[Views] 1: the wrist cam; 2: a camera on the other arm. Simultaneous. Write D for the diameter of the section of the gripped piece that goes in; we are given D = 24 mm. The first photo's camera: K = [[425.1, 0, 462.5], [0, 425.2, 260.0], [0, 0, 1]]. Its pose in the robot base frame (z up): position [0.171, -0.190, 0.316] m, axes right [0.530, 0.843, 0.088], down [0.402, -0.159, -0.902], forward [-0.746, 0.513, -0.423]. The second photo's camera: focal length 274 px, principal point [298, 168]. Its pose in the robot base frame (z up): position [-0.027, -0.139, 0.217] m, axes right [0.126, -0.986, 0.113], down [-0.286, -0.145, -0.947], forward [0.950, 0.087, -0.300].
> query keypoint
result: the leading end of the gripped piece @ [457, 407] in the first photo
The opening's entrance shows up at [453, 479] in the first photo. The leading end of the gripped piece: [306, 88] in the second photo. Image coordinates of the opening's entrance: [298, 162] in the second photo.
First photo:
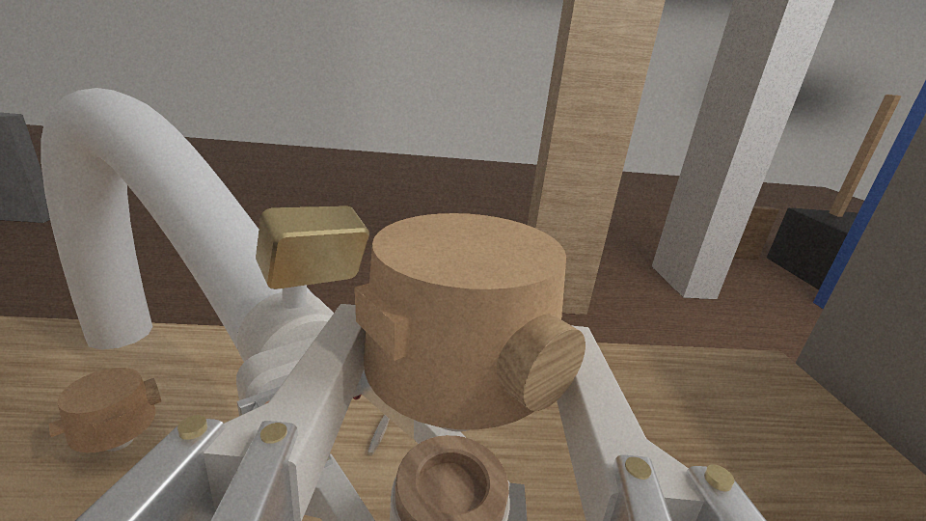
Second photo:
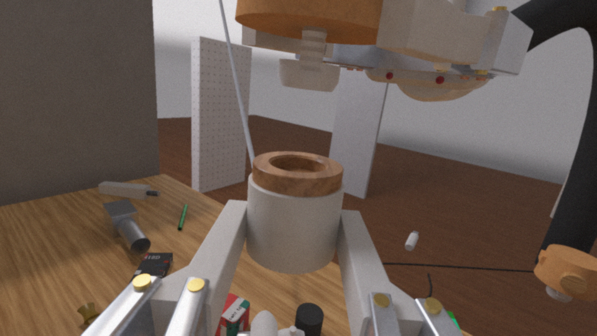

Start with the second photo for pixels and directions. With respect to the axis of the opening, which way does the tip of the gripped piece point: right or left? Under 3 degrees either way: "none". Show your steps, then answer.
Tip at [306, 88]
20 mm back along its center line: [313, 33]
If it were straight, that would be at [312, 33]
The difference has a component of 1.7 px right
At about 2.67 px/mm, that's 1.7 / 2.67 = 0.6 mm
Its tail end leans asin(0.6 / 20) = 2° that way, so its tip points left
So: none
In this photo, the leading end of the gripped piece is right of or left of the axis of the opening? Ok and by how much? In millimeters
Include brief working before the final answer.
Tip at [306, 88], opening at [298, 162]
Gap along the axis ≈ 31.7 mm
Pushed straight in, it lands at [299, 164]
Its miss has a component of 1.3 px right
Scale that way ≈ 2.29 px/mm
Offset = 1.3 / 2.29 = 0.6 mm
So: 0.6 mm right
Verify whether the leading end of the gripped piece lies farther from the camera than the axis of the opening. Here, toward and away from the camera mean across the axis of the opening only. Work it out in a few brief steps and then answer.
The second photo: tip at [306, 88], opening at [298, 162]
The first photo: tip at [457, 407], opening at [453, 479]
Let g be the gap along the axis, d the offset away from the second photo's camera, and s the offset to the right in the second photo
s ≈ 0.6 mm
In the second photo it looks 29.8 mm out along the axis: 0.96 g + 0.28 d = 29.8
In the first photo it looks 20.7 mm out along the axis: 0.62 g - 0.57 d - 0.54 s = 20.7
Solving: g = 31.7 mm, d = -2.4 mm
So: no
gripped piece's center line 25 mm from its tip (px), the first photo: [461, 343]
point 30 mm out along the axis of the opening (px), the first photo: [461, 414]
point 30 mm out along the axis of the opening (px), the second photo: [305, 92]
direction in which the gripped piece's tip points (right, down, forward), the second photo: [-0.12, 0.94, 0.32]
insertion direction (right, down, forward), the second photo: [-0.09, 0.95, 0.30]
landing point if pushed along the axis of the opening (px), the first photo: [448, 475]
